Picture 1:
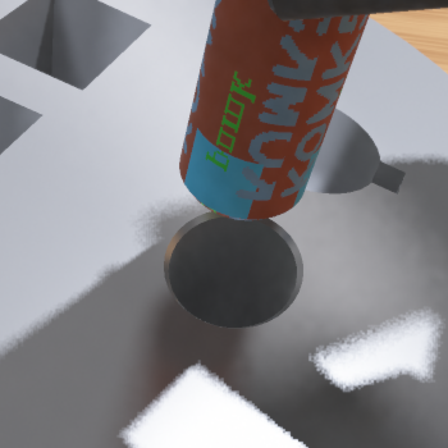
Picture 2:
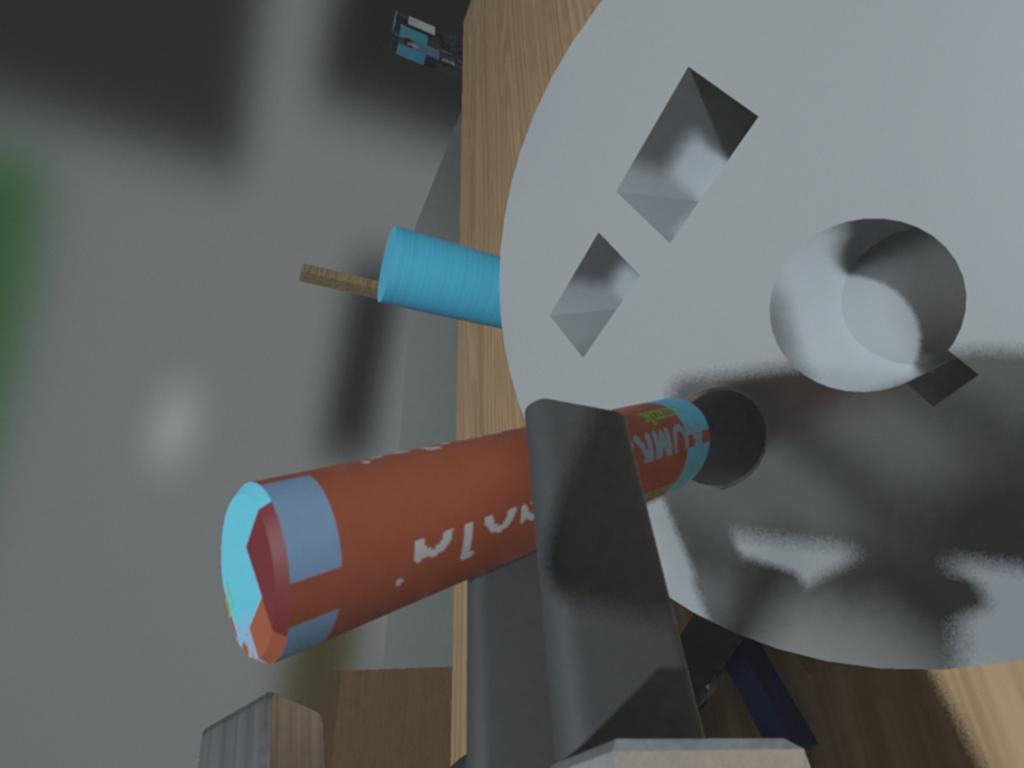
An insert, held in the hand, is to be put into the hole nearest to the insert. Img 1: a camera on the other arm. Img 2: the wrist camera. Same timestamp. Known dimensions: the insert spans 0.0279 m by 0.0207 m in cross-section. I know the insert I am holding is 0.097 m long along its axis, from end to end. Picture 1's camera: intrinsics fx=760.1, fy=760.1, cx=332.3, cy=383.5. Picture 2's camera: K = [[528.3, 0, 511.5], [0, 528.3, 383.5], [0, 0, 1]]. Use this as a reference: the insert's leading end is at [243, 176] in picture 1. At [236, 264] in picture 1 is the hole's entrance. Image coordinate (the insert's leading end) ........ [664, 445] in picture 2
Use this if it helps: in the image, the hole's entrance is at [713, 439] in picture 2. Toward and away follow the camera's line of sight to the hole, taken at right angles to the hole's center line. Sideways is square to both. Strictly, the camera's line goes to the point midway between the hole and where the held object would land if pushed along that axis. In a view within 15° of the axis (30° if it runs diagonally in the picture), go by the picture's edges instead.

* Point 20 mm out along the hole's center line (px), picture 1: [262, 179]
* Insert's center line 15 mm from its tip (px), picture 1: [267, 94]
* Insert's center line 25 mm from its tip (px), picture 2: [602, 465]
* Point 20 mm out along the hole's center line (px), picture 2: [669, 457]
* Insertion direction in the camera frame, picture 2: [0.77, -0.15, 0.62]
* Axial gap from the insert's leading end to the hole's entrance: 18.8 mm
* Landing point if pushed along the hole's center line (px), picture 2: [705, 430]
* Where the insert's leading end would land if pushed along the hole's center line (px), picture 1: [220, 257]
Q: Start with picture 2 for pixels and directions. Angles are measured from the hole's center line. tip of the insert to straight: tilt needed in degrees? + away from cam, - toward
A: -5°
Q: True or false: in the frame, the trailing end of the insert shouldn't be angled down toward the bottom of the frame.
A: False
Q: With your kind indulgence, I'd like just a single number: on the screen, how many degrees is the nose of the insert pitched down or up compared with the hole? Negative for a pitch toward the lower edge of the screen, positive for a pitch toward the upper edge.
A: -2°
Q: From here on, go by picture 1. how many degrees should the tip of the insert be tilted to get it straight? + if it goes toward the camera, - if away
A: -5°
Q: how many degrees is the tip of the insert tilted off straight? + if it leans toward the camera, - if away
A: +5°
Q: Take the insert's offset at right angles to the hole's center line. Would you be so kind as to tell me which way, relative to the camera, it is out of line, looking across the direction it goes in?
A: Away from the camera
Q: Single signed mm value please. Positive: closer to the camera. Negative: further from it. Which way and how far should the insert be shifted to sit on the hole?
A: 0.6
